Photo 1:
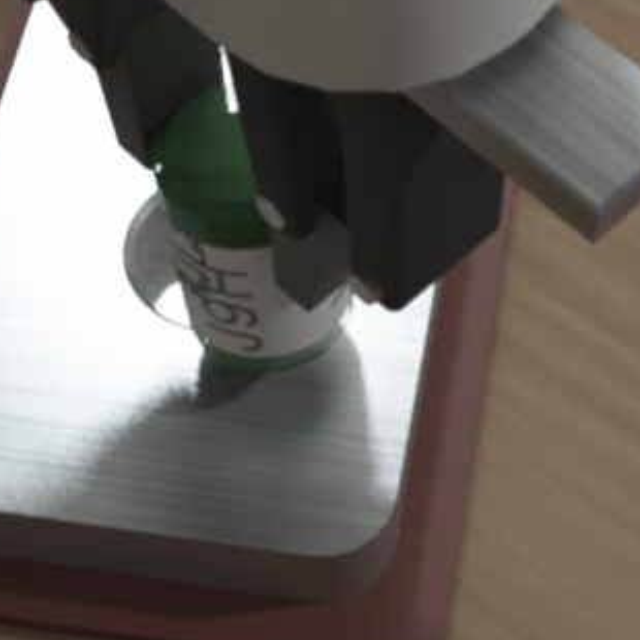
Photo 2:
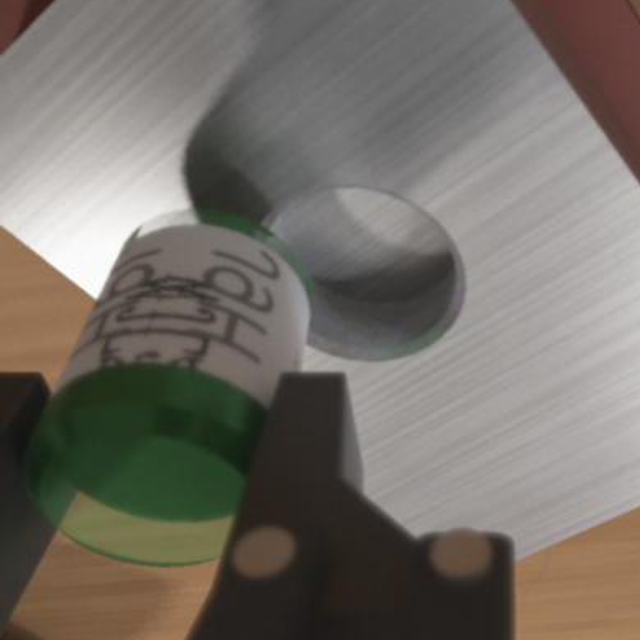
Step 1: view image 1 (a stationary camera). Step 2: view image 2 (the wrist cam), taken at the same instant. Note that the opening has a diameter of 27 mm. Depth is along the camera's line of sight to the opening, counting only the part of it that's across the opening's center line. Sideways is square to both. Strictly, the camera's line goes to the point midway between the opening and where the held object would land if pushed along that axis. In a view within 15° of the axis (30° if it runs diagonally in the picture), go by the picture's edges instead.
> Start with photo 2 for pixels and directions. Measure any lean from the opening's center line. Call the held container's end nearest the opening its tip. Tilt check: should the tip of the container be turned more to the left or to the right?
right
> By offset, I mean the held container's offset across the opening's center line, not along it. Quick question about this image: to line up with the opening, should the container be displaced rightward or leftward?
It should be displaced rightward.
